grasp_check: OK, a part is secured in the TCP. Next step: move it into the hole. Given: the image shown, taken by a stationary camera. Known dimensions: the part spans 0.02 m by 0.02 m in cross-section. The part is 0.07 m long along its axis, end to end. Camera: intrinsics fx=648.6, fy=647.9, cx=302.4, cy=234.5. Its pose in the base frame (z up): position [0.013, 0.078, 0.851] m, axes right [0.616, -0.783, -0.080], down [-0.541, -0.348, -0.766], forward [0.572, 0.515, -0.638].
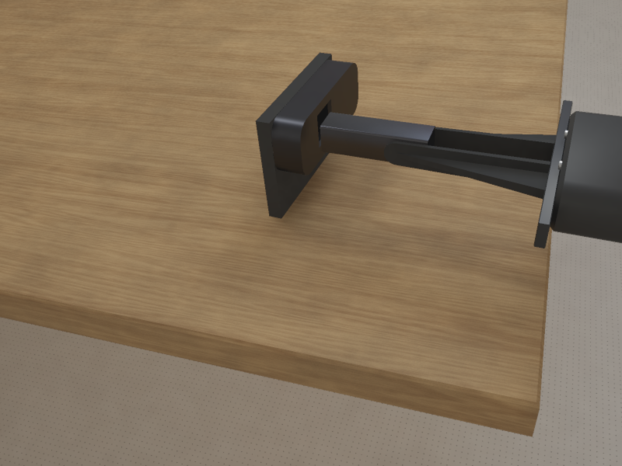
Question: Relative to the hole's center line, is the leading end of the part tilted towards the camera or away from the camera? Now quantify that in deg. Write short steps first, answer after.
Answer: If it were straight, the part would be seen about 69° from end-on
It's seen about 71° from end-on
Its back end leans 71 - 69 = 2° away from the camera, so its leading end points towards the camera
=> Towards, 2 degrees
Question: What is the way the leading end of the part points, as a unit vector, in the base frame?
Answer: [-0.28, 0.96, 0.00]
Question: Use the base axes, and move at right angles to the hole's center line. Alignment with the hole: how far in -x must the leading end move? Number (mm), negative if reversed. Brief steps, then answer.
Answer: Move down in the image ≈ -5.7 mm, along [-0.53, -0.13, -0.84]
Move away from the camera ≈ 24.0 mm, along [0.81, 0.20, -0.54]
x: -5.7 × -0.53 + 24.0 × 0.81 = 22.5 mm
=> -22.5
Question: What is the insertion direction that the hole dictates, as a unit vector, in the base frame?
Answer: [-0.24, 0.97, 0.00]
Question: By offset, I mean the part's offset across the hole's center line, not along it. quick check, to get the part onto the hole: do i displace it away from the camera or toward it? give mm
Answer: away from the camera, 24.0 mm
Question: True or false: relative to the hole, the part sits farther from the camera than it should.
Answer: False
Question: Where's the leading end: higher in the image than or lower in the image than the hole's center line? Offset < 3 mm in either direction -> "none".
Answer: Lower
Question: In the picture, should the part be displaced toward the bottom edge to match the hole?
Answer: No
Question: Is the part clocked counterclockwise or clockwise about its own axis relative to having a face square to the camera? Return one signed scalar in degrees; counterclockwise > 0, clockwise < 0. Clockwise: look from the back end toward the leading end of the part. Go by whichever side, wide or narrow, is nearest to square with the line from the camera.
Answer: 33
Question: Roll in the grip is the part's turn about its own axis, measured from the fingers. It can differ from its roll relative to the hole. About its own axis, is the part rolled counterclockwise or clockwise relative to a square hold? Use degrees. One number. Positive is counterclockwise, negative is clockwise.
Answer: 0
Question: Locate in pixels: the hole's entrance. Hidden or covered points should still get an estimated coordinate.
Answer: (325, 123)
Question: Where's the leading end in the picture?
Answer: (326, 131)
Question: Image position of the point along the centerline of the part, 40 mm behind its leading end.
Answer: (384, 140)
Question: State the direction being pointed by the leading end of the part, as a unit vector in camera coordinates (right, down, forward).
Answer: [-0.92, -0.19, 0.33]
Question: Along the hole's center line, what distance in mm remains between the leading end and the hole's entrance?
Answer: 10.9 mm
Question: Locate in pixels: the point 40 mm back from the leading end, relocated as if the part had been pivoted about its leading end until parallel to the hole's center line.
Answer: (383, 141)
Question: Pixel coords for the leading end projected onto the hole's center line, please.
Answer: (339, 125)
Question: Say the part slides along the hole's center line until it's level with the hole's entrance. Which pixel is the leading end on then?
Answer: (311, 129)
